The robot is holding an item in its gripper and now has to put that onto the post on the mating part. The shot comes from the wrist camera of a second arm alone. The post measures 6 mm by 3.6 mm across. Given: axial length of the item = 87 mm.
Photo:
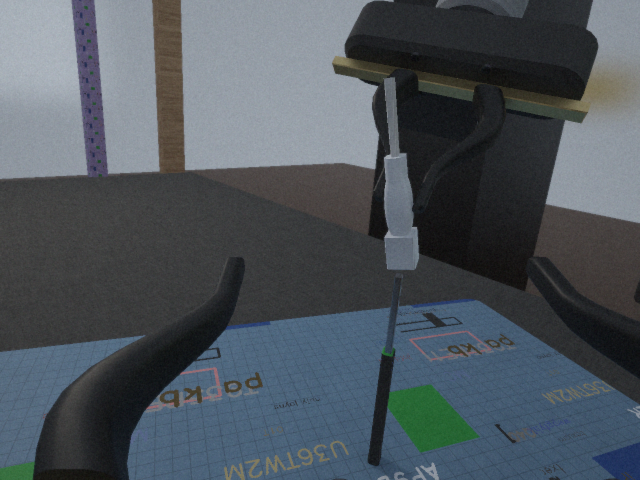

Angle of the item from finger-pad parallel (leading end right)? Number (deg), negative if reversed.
18

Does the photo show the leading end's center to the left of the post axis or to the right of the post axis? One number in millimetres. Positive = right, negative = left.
1

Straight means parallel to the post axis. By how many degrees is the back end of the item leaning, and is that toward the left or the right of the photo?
11°, toward the left.

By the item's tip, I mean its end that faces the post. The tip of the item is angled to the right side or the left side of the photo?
It is angled to the right side.

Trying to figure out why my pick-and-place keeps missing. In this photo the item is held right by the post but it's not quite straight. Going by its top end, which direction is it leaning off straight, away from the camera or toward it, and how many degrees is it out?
Toward the camera, 3°

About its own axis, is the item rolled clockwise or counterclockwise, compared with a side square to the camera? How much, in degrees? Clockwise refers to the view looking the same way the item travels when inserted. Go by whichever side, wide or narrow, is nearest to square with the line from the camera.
clockwise, 11°
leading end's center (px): (403, 263)
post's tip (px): (398, 275)
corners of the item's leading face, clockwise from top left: (392, 257), (419, 257), (415, 270), (386, 269)
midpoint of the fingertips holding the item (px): (396, 205)
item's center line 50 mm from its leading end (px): (395, 162)
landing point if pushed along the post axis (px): (401, 275)
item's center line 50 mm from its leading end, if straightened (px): (417, 161)
